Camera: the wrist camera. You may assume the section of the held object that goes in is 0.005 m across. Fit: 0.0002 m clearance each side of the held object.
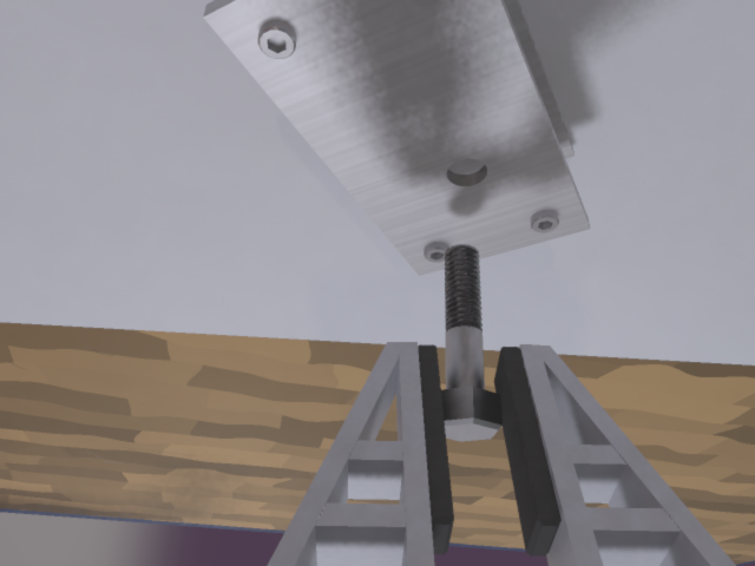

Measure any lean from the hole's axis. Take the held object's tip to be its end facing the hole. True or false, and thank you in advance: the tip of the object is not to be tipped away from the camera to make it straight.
False
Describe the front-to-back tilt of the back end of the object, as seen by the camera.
Leaning away from the camera
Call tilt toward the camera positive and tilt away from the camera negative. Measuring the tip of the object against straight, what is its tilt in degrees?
+4°
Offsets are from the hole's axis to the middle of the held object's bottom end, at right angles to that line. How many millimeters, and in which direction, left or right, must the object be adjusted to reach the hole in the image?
1.6 mm, right
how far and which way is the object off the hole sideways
1.6 mm left
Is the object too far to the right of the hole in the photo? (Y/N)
N
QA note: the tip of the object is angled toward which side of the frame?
Right
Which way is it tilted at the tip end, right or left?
right
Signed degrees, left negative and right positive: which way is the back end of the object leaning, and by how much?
-3°
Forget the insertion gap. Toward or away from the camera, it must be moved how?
Toward the camera
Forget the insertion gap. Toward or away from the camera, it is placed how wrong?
Too far away from the camera
